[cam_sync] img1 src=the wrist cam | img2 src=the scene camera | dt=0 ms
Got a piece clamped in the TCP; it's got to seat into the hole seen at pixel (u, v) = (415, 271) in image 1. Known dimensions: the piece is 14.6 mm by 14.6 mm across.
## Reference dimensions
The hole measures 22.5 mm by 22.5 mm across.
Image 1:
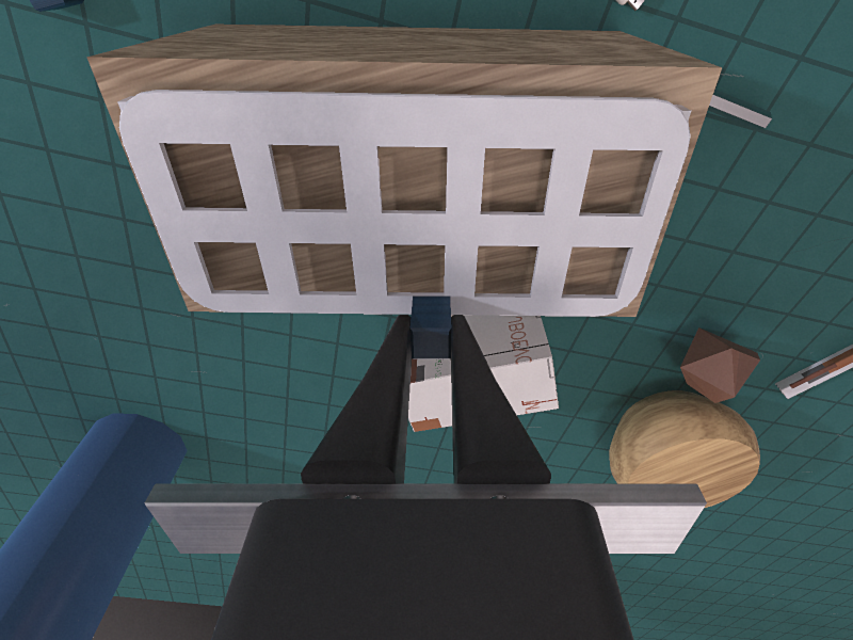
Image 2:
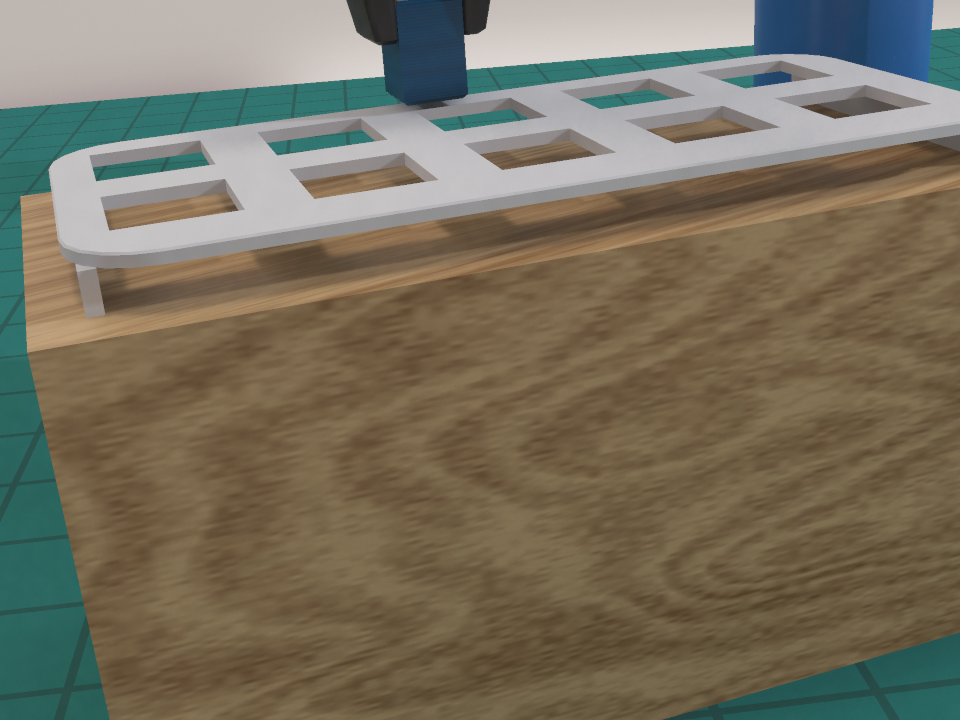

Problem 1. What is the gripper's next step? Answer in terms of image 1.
Shift the piece 7.3 mm left and 16.5 mm closer to the camera. Then slide it straight in.
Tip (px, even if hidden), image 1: [431, 309]
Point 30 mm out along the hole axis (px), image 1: [411, 318]
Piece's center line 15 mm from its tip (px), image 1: [431, 333]
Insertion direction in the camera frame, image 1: [0.00, -0.62, 0.78]
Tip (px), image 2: [426, 96]
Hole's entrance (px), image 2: [478, 113]
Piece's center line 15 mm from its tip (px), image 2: [421, 28]
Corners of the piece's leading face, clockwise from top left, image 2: [391, 95], [444, 88], [462, 98], [407, 105]
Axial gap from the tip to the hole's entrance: 1.4 mm
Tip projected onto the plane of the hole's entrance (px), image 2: [427, 103]
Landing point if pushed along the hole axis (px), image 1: [431, 307]

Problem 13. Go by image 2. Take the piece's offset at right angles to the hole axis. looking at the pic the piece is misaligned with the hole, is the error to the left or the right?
to the left
